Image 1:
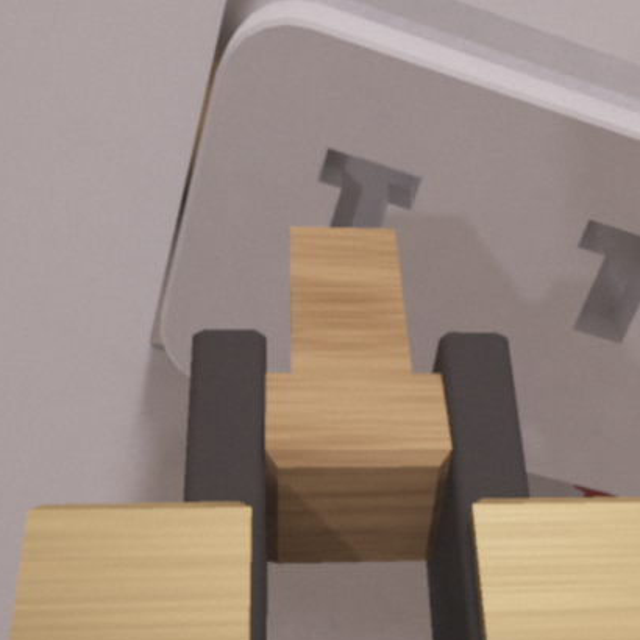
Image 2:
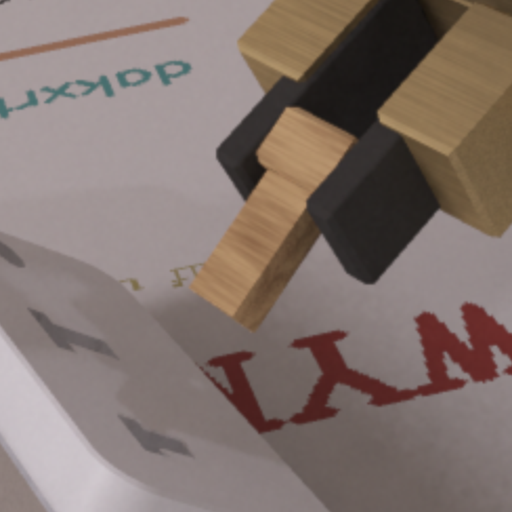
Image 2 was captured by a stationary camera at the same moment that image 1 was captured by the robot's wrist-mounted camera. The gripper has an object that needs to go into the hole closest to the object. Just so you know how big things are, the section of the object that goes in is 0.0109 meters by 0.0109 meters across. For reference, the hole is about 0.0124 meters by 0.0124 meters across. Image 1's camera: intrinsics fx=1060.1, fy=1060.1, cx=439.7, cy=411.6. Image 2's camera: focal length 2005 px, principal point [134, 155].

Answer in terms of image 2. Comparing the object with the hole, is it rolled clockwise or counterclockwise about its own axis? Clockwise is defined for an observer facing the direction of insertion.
counterclockwise

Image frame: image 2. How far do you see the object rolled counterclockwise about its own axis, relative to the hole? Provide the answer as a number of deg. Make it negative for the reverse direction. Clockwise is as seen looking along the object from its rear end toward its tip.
14

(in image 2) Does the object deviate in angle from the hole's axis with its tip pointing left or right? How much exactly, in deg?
left, 5 degrees

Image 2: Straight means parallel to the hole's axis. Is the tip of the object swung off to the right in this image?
No.

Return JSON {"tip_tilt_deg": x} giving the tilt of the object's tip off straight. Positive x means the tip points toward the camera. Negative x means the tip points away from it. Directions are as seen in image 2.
{"tip_tilt_deg": 14}

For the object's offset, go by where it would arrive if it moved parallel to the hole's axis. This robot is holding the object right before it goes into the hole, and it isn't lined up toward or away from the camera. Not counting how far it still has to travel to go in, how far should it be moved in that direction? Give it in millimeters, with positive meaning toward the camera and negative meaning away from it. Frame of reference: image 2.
-2.8 mm

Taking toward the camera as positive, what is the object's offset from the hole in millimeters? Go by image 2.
2.8 mm

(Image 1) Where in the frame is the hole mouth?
[361, 208]

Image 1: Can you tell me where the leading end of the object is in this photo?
[340, 269]

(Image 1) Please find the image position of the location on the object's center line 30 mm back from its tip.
[353, 481]

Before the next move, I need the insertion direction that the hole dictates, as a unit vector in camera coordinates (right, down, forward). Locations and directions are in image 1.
[-0.04, -0.52, 0.85]

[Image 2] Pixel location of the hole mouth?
[160, 439]

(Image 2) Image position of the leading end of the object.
[227, 314]

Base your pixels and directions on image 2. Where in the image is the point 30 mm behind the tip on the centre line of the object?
[331, 160]

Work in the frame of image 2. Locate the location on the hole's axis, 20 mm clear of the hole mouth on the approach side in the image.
[217, 335]

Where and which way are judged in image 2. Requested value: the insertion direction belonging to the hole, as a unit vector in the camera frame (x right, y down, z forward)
[-0.46, 0.87, 0.17]

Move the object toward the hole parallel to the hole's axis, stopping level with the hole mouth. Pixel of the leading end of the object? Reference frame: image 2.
[157, 443]

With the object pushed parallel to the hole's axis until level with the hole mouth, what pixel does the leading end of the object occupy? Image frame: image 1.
[348, 190]

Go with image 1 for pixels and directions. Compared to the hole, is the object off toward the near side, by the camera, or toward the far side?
Toward the near side, 2.2 mm.

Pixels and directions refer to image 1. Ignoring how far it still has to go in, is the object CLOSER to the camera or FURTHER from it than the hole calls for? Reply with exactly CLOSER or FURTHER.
CLOSER

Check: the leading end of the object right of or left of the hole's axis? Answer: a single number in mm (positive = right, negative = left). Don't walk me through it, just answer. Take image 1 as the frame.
-1.8

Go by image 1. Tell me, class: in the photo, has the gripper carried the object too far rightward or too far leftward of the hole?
It has carried it too far leftward.
